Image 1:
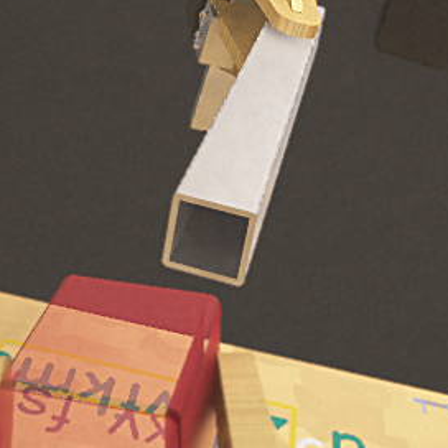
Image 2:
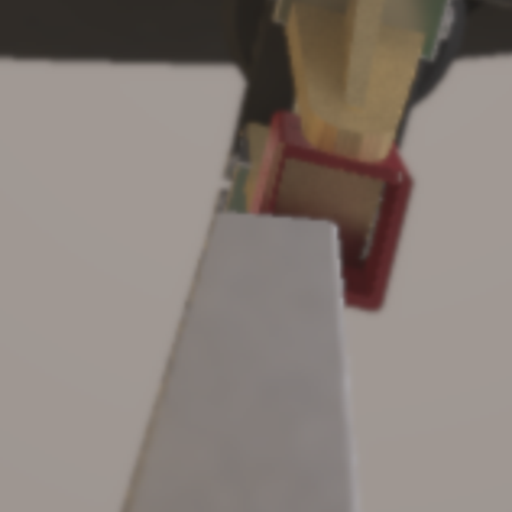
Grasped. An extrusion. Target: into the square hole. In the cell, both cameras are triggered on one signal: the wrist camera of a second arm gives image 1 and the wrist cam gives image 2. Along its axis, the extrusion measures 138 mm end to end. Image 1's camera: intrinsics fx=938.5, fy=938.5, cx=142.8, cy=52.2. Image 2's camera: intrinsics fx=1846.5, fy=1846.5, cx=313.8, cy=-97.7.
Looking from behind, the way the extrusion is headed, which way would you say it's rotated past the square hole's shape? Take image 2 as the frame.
Counterclockwise.
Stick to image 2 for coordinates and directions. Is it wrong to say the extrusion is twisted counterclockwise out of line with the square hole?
No
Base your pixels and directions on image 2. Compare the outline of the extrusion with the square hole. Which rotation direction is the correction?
Clockwise
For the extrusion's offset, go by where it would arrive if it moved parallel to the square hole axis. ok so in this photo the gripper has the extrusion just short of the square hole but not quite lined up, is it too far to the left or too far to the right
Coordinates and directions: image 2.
too far to the left
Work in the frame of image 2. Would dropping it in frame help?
Yes
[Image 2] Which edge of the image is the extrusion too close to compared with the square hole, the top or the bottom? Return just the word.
top
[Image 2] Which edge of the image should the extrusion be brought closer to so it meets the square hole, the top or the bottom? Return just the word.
bottom
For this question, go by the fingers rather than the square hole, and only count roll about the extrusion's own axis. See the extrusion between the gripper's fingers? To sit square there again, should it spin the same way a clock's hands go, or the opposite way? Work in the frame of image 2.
It should spin the opposite way to a clock's hands, by 7°.
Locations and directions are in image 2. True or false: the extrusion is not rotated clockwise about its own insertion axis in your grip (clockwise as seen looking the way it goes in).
False
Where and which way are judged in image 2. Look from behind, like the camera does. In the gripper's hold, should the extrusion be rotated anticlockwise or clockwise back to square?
It should be rotated anticlockwise by 7 degrees.
